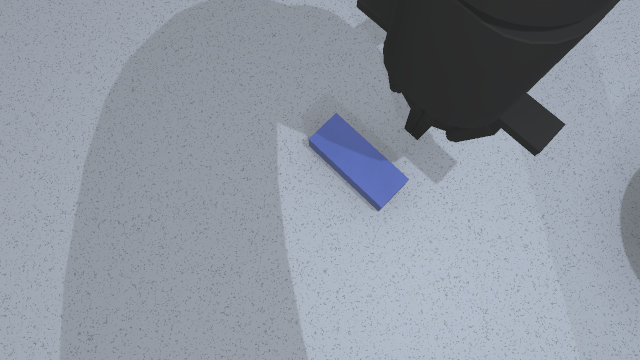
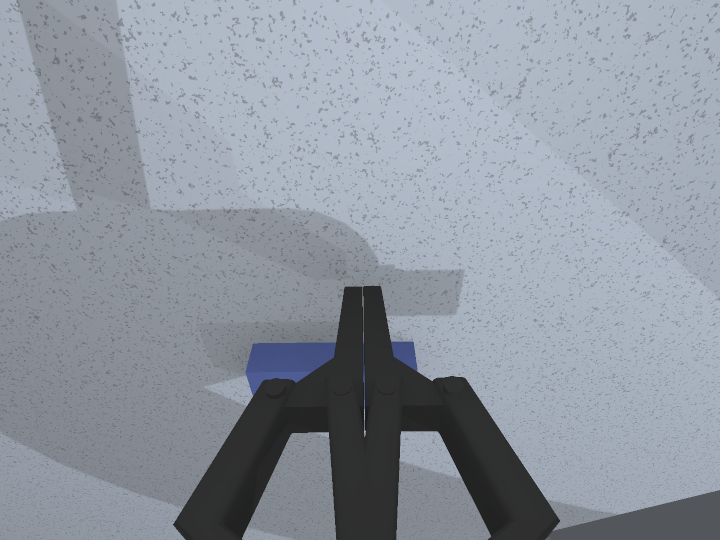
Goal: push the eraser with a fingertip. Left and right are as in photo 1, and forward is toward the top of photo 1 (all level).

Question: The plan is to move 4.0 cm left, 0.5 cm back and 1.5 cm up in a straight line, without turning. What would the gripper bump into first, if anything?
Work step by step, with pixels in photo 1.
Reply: Path of the gripper's tip: [416, 128] to [353, 126]
Height above the table: 0.8 cm to 2.3 cm
Nothing is in the way.
Answer: Nothing
